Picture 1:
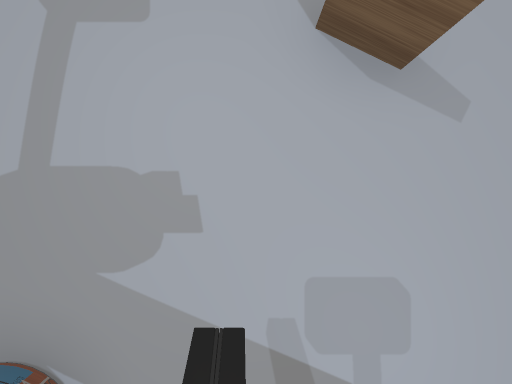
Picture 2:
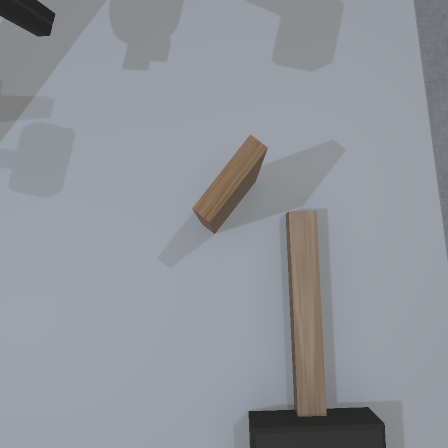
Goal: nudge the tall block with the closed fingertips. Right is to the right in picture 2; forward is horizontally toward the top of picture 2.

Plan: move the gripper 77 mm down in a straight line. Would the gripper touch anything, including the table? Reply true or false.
false
